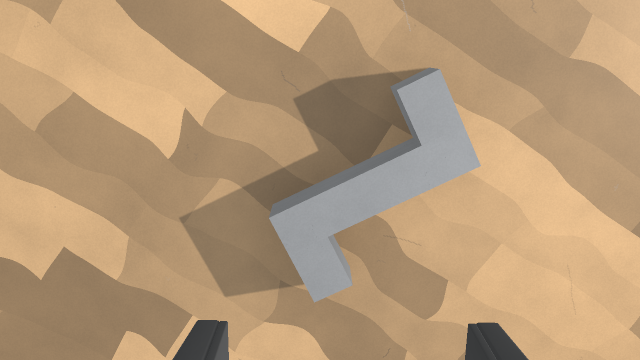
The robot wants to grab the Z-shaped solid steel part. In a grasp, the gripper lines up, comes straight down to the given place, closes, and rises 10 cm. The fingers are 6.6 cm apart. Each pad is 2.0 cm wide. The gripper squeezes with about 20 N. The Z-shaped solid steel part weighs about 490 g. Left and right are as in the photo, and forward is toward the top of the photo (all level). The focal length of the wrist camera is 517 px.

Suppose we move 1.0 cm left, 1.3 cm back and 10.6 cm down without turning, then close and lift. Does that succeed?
Yes.

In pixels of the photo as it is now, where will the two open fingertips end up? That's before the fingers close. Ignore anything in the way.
[246, 252] and [382, 254]

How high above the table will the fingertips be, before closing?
0.9 cm

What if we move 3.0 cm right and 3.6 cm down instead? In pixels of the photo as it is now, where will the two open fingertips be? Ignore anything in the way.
[333, 294] and [523, 296]
